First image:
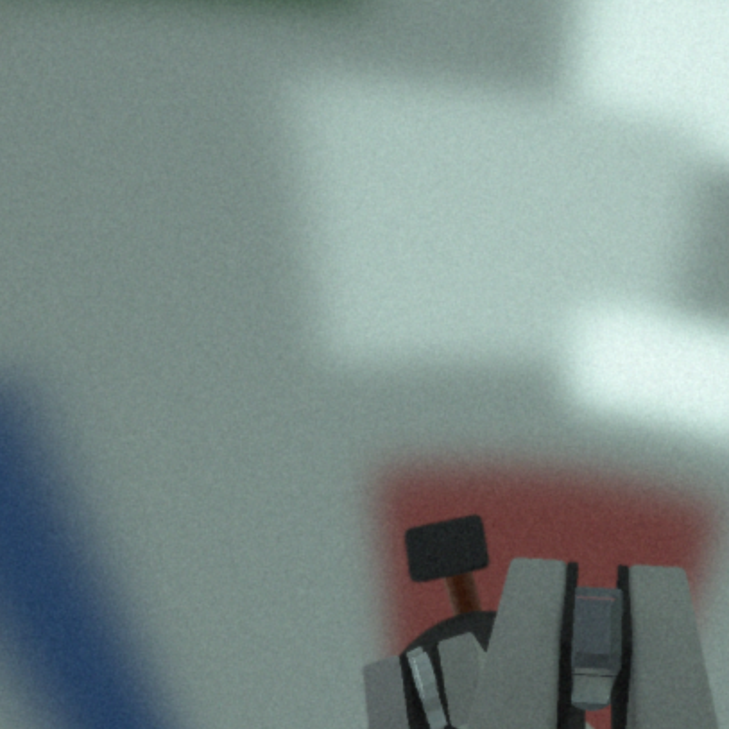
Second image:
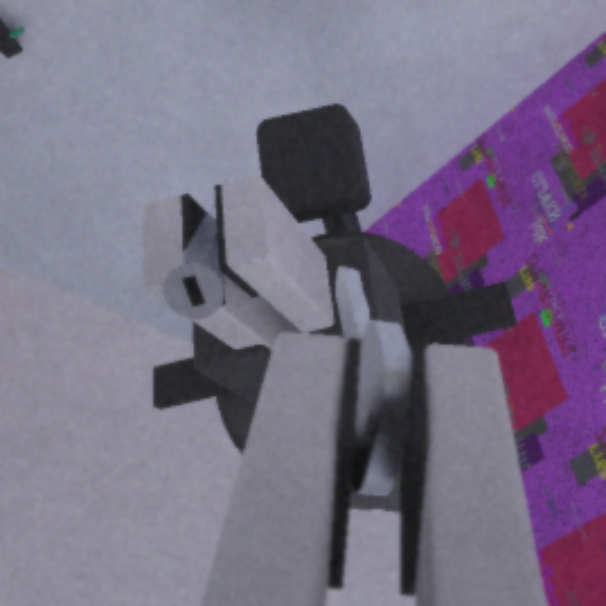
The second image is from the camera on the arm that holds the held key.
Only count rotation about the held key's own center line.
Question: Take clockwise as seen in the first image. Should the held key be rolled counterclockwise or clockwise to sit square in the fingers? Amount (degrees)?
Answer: 9° clockwise
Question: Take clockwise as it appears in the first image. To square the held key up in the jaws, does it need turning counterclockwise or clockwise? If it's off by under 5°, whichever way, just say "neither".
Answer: Clockwise
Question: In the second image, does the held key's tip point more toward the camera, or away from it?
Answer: Away
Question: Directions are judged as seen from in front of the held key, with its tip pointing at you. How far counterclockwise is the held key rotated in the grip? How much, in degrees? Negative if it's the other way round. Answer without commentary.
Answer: 9
